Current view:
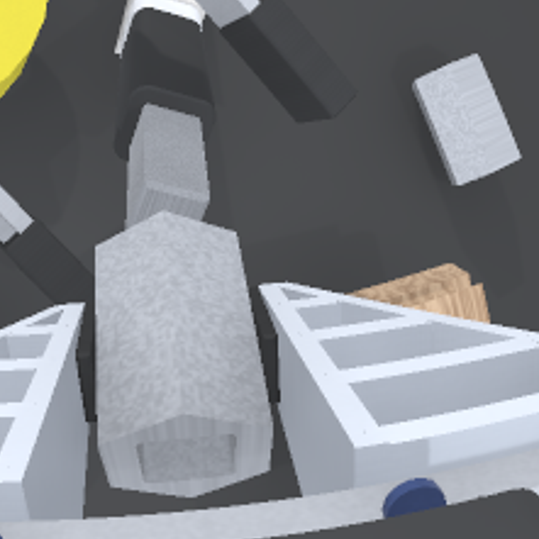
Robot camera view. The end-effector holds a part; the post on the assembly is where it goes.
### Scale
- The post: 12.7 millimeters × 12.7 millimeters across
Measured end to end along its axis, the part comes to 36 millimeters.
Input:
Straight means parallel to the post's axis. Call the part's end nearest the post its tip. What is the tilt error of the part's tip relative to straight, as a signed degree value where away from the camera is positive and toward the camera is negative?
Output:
-8°

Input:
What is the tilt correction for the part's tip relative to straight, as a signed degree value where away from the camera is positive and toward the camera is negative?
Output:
+8°

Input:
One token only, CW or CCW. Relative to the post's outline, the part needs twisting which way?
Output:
CW

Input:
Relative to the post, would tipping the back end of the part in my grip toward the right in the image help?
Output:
No
